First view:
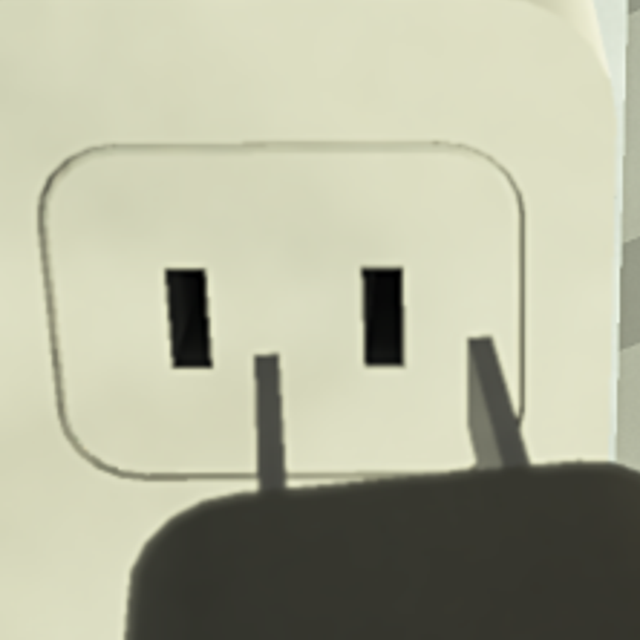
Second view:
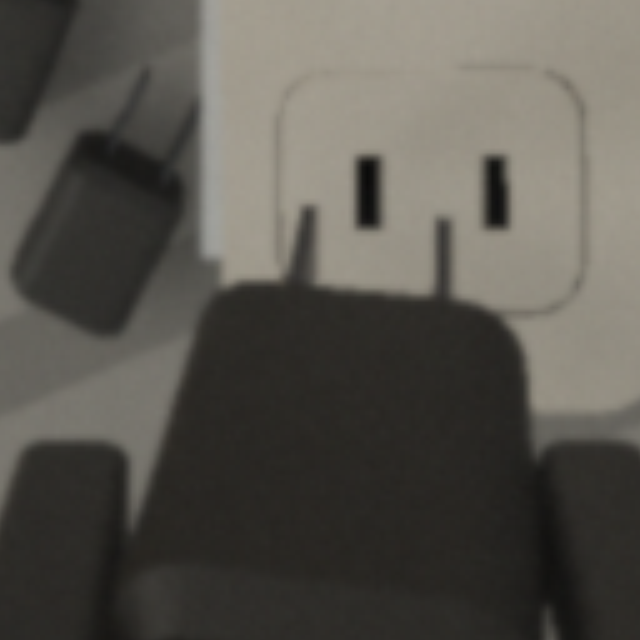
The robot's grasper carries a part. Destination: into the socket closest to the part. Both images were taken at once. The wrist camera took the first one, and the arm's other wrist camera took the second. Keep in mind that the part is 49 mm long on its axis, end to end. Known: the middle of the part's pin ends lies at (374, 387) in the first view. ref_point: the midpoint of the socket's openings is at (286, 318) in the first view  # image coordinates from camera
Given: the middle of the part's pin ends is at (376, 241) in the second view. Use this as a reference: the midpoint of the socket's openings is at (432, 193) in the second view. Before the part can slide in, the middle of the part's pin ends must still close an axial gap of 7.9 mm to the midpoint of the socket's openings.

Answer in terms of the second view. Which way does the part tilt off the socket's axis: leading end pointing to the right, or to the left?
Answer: right

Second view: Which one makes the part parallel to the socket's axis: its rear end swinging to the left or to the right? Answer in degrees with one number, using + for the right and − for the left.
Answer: 8.4

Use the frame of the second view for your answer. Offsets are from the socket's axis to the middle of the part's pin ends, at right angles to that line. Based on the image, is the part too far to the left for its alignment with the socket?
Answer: Yes

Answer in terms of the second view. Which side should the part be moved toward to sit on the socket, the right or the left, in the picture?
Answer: right
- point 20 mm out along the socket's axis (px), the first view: (243, 522)
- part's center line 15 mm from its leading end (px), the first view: (401, 555)
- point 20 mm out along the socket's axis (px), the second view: (461, 328)
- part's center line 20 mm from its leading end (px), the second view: (359, 396)
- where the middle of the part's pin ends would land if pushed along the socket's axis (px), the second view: (370, 193)
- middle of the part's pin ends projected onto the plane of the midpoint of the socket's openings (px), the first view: (381, 317)
